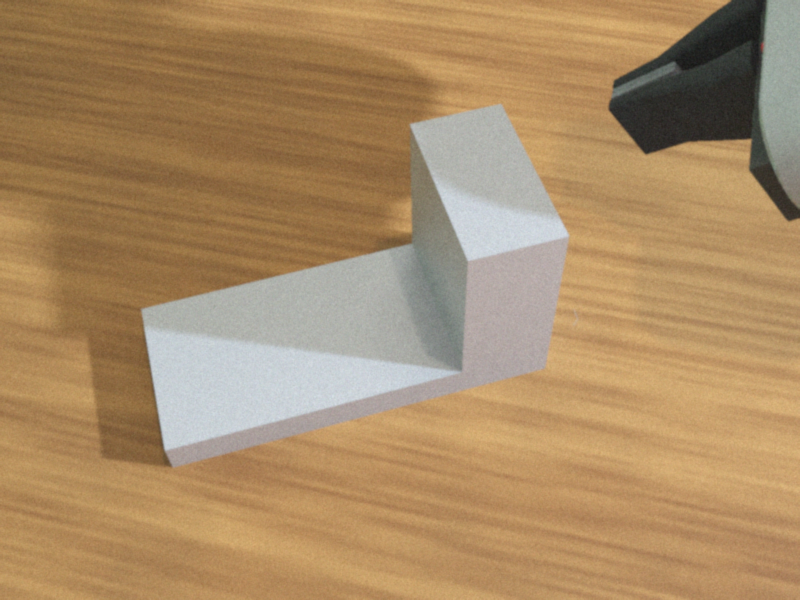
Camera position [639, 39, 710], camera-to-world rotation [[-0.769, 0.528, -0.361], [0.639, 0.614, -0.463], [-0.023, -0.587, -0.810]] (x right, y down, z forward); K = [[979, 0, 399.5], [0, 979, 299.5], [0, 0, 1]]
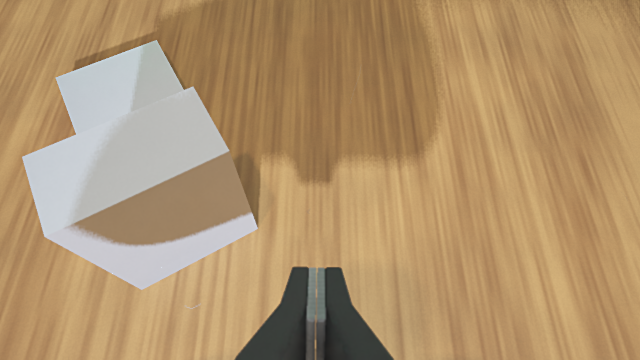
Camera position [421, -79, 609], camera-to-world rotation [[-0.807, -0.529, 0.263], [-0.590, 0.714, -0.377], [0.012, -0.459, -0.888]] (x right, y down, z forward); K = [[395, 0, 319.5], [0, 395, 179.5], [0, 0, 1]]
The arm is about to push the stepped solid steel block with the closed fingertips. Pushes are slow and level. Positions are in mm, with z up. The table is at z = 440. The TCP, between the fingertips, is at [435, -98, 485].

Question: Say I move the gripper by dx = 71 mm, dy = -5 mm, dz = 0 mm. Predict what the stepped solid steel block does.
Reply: It slides along with almost no turn.
